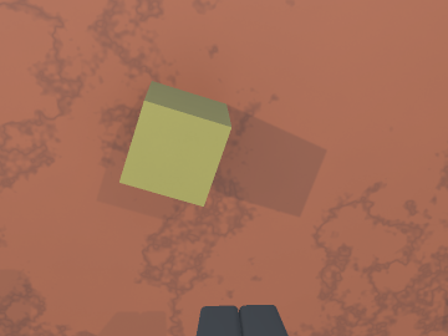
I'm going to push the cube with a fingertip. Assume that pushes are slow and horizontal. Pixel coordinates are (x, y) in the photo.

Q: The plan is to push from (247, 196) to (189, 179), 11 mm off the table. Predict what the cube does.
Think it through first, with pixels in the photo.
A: In the photo, it goes mostly left.
The center of mass is at (176, 140).
The push's line passes below the center of mass.
Pushing left, below the center of mass, turns it clockwise.
Answer: It slides, and turns clockwise by about 40° (seen from above).
